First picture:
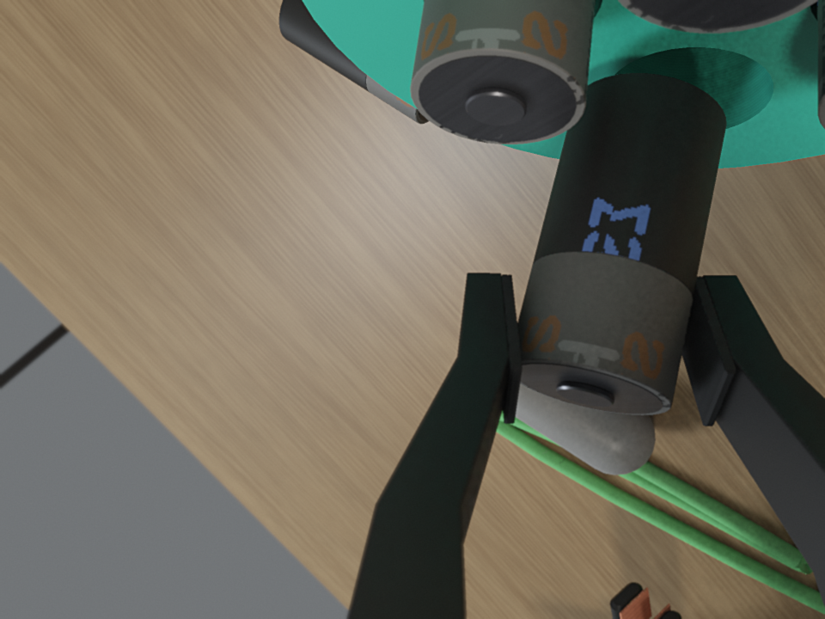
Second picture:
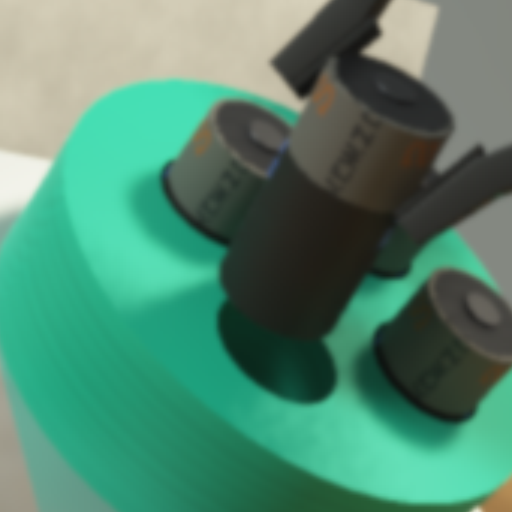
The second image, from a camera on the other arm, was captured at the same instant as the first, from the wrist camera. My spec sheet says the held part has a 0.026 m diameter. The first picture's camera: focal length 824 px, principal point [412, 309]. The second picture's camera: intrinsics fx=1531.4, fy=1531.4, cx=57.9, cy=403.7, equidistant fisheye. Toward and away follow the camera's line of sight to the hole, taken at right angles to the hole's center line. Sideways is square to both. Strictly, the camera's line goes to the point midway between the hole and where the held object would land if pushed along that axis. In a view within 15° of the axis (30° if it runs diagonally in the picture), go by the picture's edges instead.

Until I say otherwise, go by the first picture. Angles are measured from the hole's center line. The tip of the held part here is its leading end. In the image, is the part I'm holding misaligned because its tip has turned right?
Yes

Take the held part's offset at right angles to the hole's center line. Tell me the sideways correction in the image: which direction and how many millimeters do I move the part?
Right, 6.4 mm

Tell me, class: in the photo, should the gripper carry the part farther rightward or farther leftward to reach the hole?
It should carry it farther rightward.

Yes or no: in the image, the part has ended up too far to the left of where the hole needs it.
Yes

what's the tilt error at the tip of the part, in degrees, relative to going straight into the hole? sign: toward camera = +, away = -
-2°

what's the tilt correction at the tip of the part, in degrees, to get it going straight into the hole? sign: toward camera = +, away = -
+2°

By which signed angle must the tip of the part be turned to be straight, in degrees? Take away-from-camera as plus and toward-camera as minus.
-2°

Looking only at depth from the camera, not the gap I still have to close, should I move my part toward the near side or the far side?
Toward the far side.

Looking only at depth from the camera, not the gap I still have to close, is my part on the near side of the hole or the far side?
It's on the near side.
